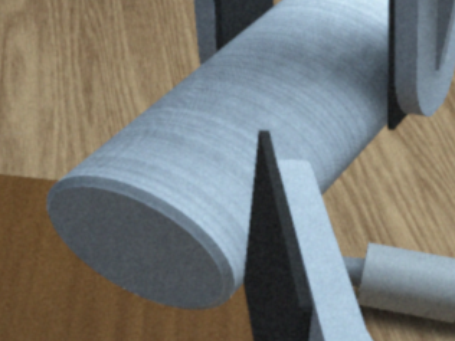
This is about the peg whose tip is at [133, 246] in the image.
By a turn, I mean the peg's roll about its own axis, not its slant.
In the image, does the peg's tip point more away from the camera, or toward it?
Toward
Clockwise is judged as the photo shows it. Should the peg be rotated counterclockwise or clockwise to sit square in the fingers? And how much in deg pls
16.0° counterclockwise
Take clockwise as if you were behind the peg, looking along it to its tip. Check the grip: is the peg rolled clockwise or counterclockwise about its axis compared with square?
Counterclockwise
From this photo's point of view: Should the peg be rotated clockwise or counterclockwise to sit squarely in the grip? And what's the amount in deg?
16.0° counterclockwise
